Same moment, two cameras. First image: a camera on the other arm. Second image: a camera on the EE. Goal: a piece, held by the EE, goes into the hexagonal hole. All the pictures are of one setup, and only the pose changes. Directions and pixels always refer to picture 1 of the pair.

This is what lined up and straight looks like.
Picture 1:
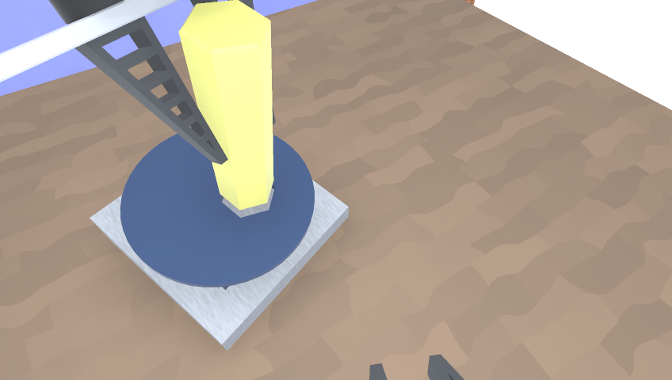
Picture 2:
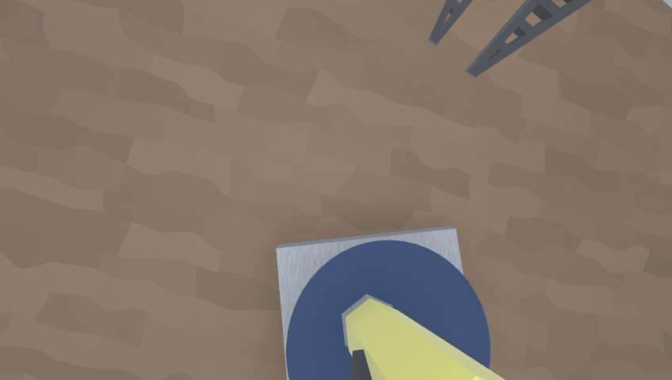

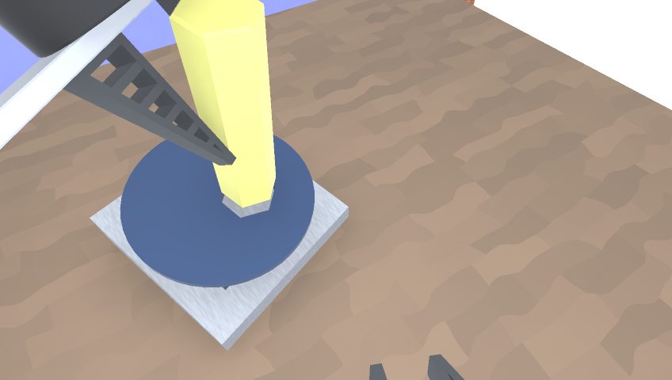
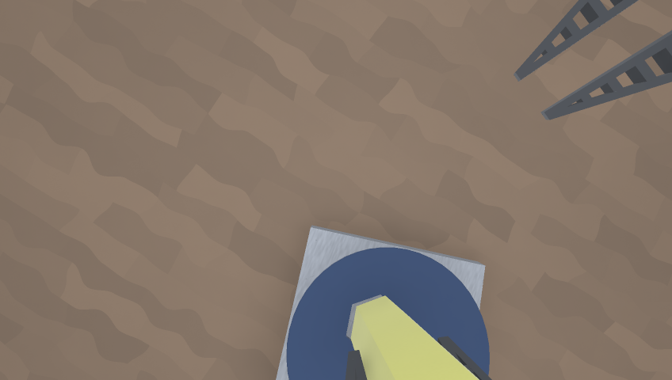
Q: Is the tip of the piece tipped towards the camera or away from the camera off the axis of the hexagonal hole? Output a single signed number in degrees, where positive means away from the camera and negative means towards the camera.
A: -1.5
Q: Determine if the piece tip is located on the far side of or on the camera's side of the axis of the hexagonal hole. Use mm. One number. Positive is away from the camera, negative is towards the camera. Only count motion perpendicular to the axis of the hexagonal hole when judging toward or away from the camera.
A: -1.6
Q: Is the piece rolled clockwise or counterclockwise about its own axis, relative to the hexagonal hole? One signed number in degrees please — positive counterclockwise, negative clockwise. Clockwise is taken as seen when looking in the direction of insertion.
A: 1.4

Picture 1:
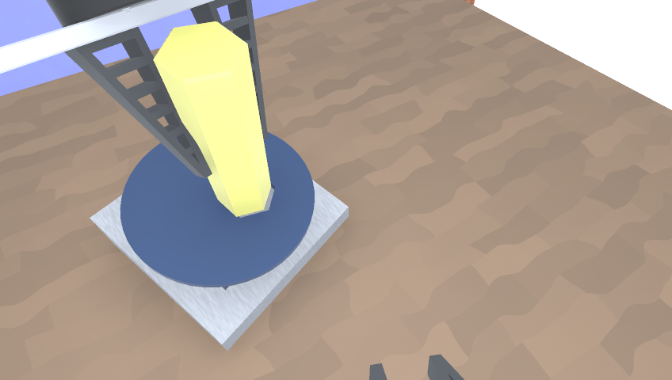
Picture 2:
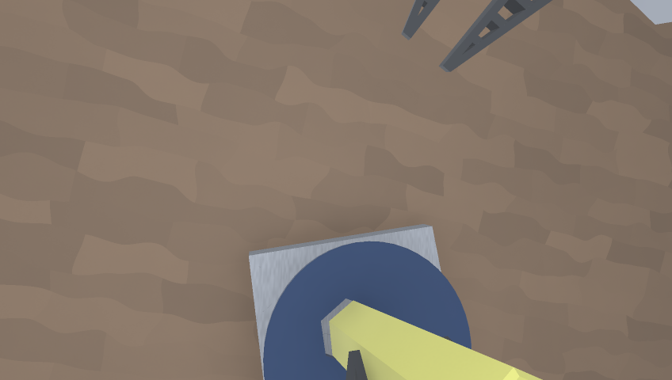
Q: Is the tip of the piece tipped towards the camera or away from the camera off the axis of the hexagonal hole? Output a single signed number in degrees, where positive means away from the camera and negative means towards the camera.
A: 3.0
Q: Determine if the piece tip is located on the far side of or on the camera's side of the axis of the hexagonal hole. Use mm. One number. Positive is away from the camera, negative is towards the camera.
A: -1.2
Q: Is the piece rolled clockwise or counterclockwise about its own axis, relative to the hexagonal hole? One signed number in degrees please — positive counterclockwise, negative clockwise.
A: -2.7

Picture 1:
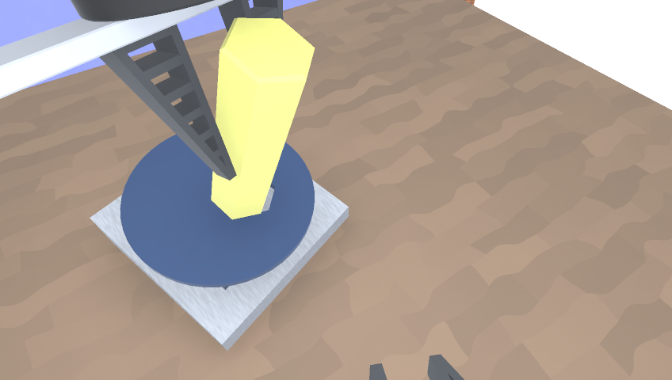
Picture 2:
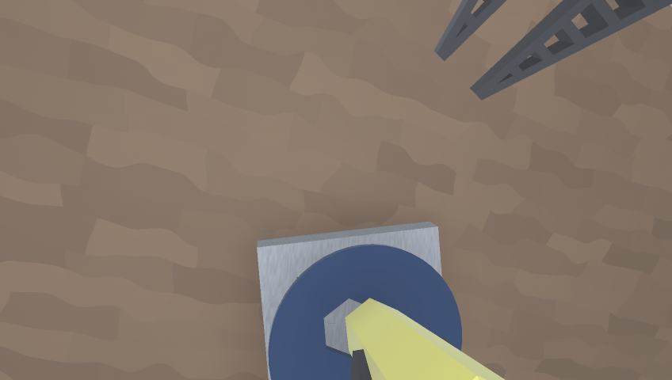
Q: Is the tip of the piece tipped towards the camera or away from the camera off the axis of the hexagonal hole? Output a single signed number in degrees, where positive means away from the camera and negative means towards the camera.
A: 5.8
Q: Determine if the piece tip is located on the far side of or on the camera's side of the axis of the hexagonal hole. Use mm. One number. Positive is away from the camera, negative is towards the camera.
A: -7.8
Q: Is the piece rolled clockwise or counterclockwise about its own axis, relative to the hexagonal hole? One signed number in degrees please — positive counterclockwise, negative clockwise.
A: 0.0

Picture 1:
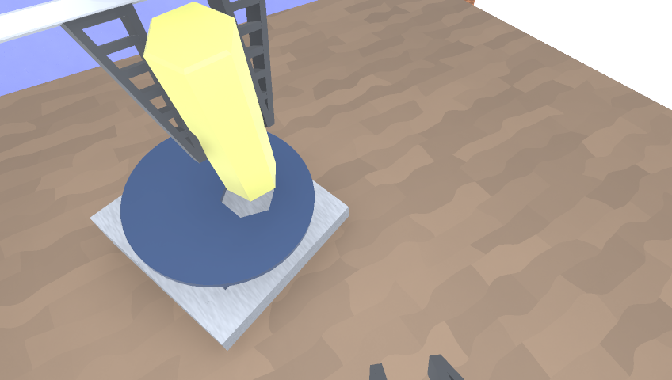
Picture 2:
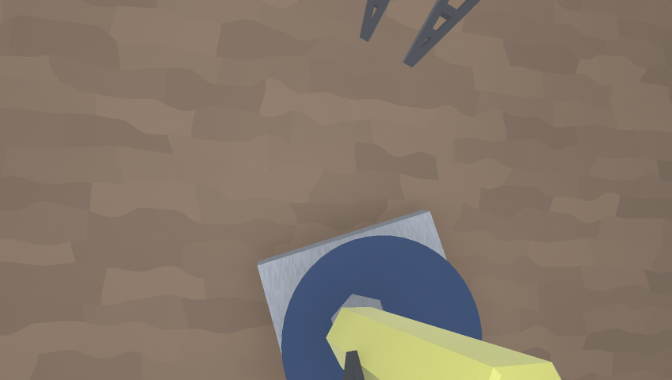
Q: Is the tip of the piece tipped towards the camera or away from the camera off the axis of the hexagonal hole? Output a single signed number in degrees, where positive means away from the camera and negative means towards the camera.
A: 6.9
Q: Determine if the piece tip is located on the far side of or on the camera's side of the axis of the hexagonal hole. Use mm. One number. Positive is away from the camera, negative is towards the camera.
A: 4.3
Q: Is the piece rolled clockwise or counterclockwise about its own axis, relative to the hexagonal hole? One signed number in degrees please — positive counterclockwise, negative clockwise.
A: 11.4

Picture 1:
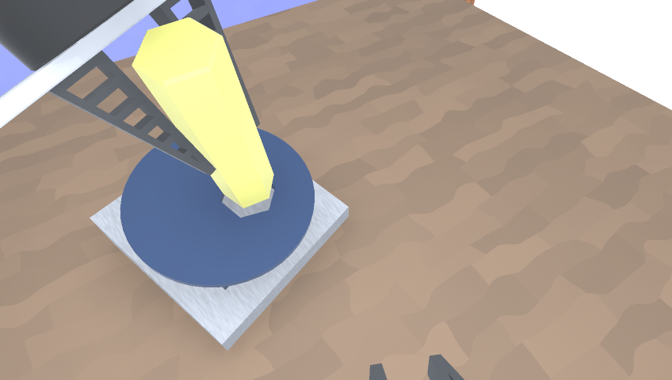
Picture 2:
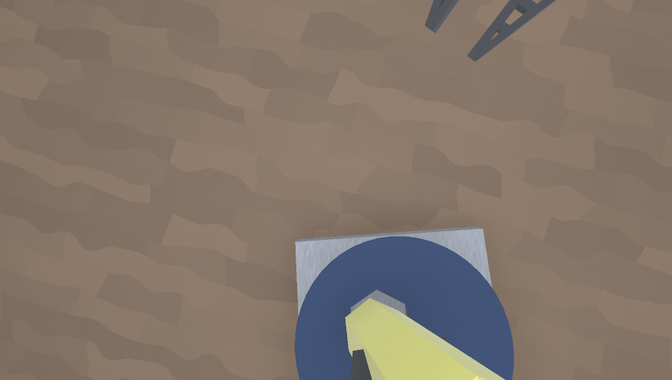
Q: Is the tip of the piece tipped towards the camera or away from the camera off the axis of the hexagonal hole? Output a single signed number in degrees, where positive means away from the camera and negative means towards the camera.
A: 5.0
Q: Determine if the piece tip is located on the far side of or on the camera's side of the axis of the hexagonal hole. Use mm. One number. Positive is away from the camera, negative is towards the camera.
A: 4.0
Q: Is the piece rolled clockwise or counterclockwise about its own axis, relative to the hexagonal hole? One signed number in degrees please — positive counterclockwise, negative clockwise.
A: 2.5
